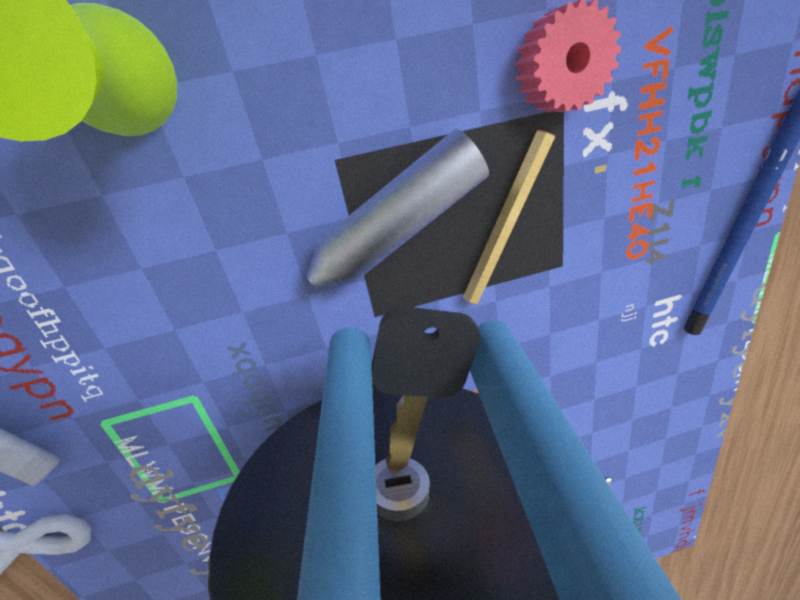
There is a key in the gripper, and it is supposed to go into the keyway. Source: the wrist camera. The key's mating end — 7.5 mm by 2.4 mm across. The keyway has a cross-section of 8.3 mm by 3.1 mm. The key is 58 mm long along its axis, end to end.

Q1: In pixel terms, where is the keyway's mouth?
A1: (398, 481)
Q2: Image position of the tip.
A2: (393, 468)
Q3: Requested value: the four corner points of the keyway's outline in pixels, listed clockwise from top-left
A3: (384, 479), (410, 474), (412, 483), (385, 488)
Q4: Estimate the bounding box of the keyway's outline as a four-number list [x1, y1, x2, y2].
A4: [384, 474, 412, 488]
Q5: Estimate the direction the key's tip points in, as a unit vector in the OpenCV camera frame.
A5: [-0.18, 0.86, 0.48]
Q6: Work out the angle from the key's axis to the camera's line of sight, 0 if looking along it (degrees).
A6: 38
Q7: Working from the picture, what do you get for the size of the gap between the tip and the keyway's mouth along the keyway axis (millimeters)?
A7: 1.4
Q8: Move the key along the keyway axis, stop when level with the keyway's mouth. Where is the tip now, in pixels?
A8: (393, 471)
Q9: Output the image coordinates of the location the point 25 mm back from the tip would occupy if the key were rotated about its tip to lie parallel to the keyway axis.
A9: (392, 405)
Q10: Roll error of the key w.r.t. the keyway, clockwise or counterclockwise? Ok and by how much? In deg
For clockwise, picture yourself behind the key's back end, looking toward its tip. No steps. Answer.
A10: 7° clockwise
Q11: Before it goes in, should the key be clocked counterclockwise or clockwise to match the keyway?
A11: counterclockwise
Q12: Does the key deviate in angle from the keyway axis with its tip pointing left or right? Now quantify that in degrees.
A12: 11° left
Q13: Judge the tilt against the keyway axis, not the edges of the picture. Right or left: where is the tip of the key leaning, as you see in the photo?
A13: left
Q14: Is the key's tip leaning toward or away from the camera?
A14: It's leaning away from the camera.
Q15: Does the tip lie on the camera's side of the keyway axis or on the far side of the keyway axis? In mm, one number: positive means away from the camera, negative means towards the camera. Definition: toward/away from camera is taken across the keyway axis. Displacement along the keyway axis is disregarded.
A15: +3.7
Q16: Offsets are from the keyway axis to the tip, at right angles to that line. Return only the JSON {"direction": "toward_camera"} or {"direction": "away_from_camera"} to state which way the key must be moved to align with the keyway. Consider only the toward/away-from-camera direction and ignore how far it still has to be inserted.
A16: {"direction": "toward_camera"}
